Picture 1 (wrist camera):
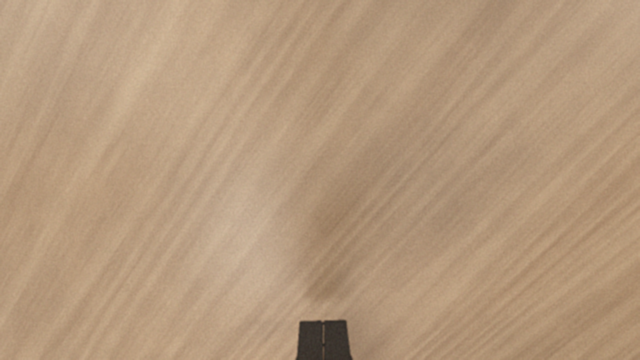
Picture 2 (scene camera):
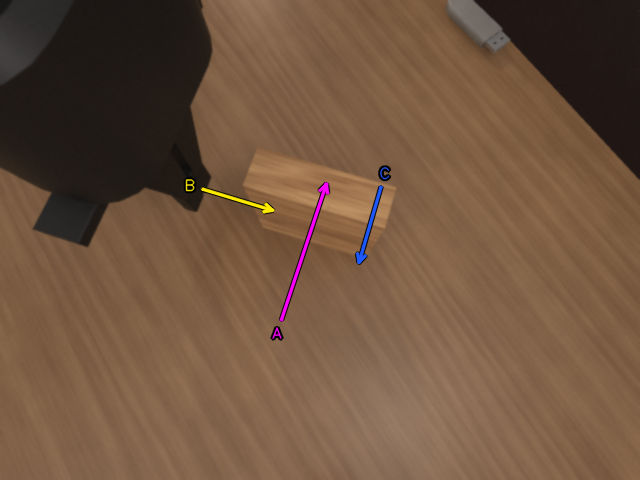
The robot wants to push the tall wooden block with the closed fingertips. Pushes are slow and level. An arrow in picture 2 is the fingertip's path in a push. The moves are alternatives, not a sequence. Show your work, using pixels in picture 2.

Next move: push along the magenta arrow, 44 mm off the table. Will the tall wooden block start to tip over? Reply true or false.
Center of mass: (319, 210)
Path: (281, 319) to (326, 184)
The push is 44 mm up, and the edge of the base is 9 mm past the center of mass.
Tipping takes table friction over about 0.2, and most tables have more.
Answer: true

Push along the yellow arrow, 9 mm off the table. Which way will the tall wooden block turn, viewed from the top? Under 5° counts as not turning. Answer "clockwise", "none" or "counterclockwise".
Center of mass: (319, 210)
Path: (202, 189) to (272, 210)
The line of the push goes through the center of mass.
That leaves almost no lever to turn it.
Answer: none
